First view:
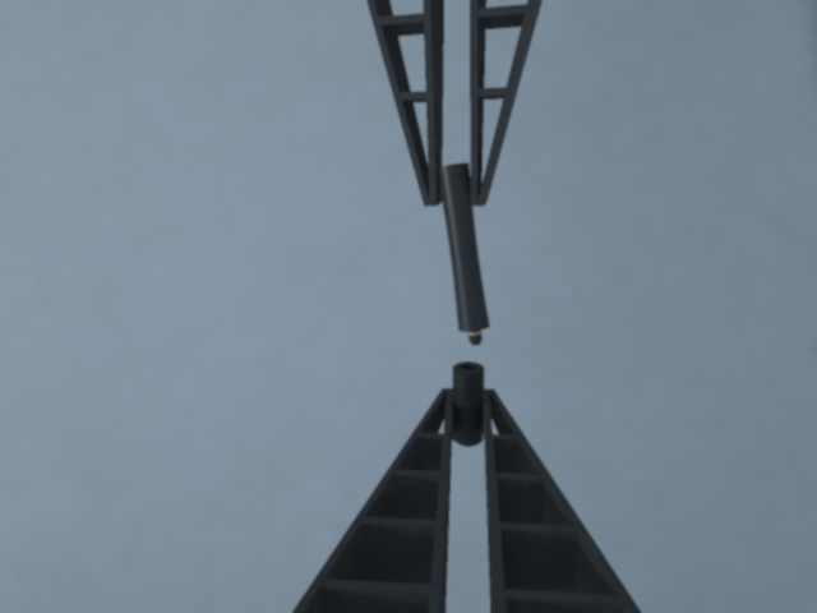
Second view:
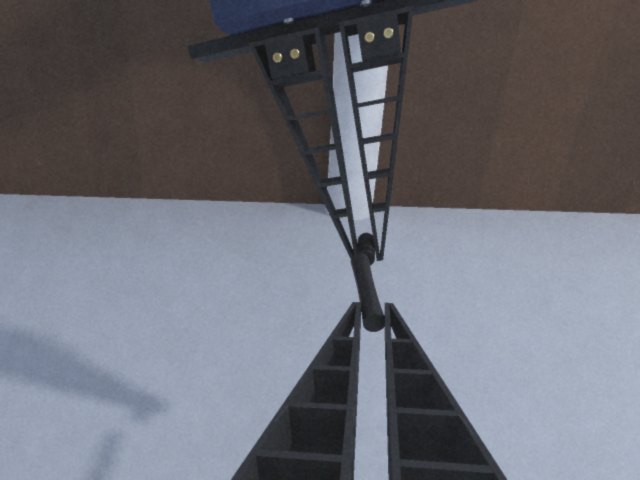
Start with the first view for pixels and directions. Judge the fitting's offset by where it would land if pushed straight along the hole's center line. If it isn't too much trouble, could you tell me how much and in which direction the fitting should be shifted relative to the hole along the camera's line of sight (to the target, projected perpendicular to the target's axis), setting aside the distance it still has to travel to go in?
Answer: 6.3 mm away from the camera

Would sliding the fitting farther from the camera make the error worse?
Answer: No

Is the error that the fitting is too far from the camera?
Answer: No

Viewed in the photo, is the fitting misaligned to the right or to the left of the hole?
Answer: Right

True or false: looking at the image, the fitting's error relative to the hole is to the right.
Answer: True

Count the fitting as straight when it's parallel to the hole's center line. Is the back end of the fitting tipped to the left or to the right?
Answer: left

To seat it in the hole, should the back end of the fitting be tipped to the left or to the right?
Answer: right

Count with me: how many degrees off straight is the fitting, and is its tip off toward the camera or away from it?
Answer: 7 degrees, toward the camera.
